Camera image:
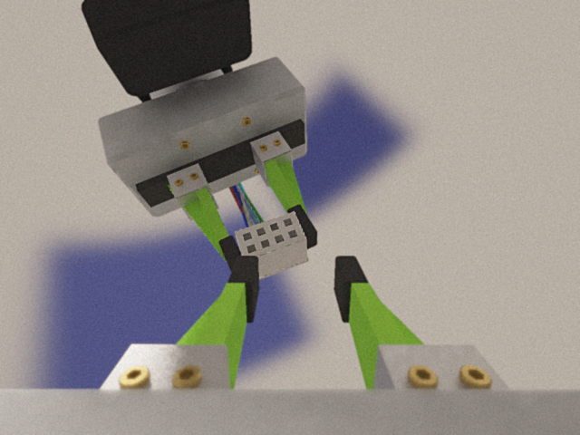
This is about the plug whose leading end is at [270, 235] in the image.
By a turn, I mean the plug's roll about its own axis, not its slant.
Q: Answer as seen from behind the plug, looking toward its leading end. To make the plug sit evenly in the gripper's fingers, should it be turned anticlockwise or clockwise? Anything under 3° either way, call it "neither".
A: Clockwise
